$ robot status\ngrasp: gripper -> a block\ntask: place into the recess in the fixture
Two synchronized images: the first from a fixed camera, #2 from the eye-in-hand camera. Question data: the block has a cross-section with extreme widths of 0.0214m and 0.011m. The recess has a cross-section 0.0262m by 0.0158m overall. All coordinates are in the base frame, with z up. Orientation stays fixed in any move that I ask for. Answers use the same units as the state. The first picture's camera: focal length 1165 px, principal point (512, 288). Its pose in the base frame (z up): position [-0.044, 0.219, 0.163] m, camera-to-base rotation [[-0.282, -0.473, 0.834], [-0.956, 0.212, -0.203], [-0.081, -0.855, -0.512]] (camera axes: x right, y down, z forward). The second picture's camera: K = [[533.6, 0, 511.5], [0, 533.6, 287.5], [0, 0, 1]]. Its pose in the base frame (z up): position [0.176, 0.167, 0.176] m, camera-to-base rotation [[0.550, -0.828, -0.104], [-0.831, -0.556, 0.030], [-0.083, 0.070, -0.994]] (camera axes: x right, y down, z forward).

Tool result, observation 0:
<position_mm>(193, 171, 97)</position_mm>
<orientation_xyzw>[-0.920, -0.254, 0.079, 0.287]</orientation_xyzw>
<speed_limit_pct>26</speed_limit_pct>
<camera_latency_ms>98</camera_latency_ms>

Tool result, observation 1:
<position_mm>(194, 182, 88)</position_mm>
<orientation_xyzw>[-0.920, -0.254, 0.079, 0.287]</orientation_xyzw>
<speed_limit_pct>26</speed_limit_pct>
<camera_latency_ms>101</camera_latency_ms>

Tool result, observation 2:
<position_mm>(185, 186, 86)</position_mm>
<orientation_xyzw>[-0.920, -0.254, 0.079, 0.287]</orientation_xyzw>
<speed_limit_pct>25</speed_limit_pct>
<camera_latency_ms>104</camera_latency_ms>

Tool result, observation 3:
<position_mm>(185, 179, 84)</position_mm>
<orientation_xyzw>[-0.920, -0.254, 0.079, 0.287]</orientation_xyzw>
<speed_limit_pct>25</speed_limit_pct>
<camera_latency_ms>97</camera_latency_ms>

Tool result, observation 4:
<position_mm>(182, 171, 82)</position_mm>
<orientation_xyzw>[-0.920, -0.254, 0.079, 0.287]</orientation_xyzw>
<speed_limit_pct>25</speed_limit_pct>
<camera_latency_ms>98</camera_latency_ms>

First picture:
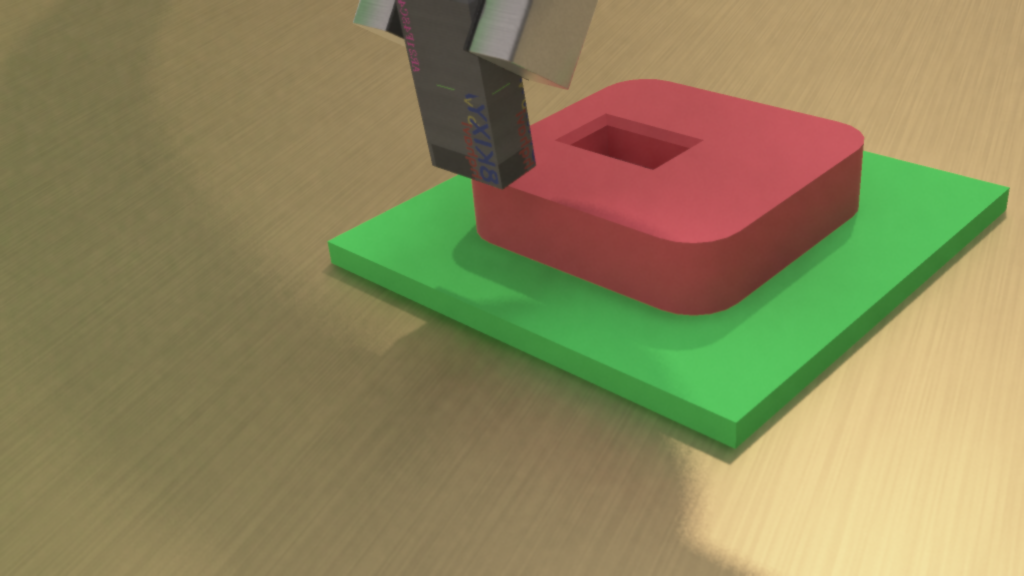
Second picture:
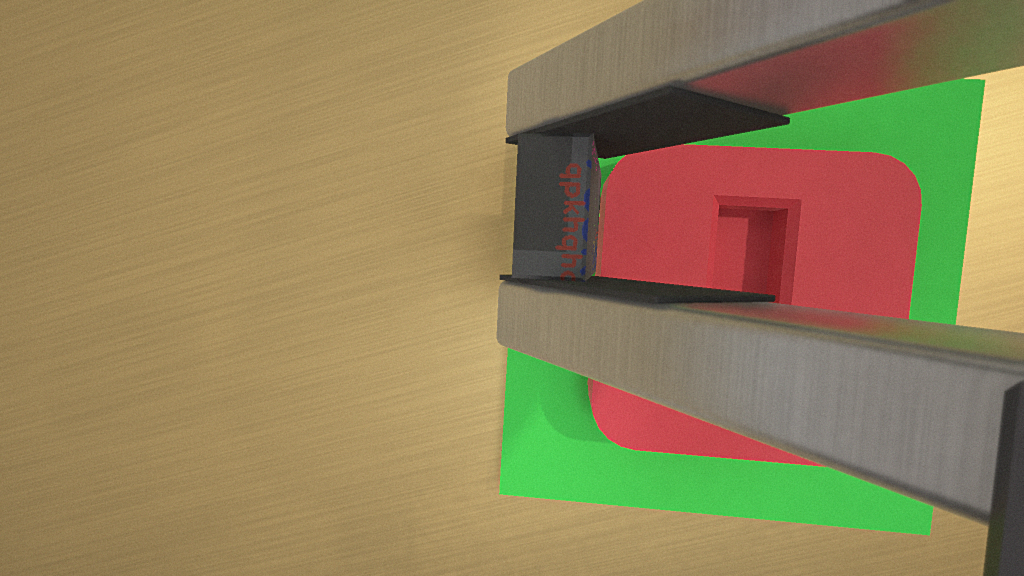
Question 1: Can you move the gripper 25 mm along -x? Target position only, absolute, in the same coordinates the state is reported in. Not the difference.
(157, 171, 82)
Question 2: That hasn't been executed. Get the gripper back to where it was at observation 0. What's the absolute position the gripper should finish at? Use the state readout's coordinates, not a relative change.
(193, 171, 97)
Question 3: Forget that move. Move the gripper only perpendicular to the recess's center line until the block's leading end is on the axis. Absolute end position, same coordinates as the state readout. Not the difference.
(197, 131, 82)
